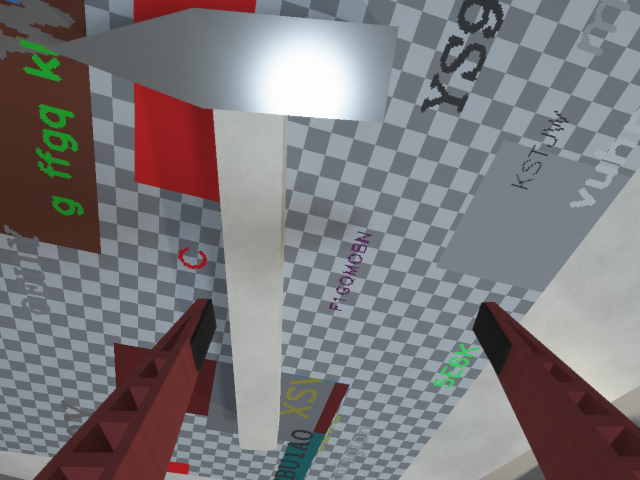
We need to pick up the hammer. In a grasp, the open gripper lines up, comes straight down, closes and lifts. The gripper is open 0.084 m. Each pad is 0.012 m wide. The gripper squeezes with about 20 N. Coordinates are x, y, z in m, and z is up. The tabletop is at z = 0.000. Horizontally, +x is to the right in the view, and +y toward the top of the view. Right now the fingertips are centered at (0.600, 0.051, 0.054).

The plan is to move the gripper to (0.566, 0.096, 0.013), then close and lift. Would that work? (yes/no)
yes

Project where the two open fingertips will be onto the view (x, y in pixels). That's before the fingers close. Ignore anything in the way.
(128, 136) and (363, 141)

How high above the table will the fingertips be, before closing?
0.013 m

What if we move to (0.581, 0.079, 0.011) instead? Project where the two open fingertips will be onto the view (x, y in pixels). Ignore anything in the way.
(182, 181) and (398, 184)

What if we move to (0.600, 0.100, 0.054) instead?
(182, 160) and (522, 166)

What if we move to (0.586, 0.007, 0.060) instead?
(190, 412) and (416, 414)

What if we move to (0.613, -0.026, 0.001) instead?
(284, 350) and (430, 352)
